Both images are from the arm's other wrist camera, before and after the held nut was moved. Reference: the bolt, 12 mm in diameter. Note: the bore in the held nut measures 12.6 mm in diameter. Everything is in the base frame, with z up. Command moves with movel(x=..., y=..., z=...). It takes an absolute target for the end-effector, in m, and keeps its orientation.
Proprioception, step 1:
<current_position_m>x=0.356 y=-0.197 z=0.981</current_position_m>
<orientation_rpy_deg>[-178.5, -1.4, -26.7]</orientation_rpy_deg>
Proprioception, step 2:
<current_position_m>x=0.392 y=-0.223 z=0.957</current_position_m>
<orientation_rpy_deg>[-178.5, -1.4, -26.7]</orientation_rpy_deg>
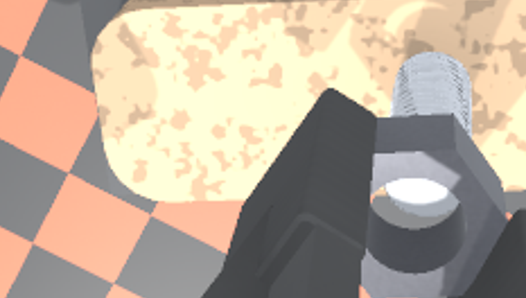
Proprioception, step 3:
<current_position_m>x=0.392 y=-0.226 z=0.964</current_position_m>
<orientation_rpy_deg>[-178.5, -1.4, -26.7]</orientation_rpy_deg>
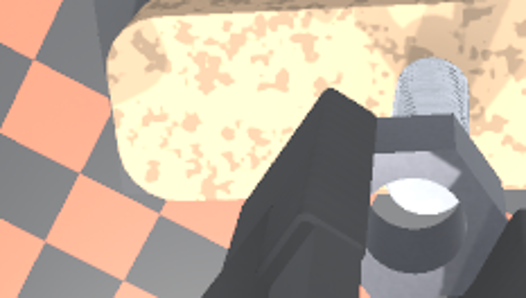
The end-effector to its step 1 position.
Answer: movel(x=0.356, y=-0.197, z=0.981)

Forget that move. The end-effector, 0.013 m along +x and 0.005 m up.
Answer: movel(x=0.405, y=-0.226, z=0.969)
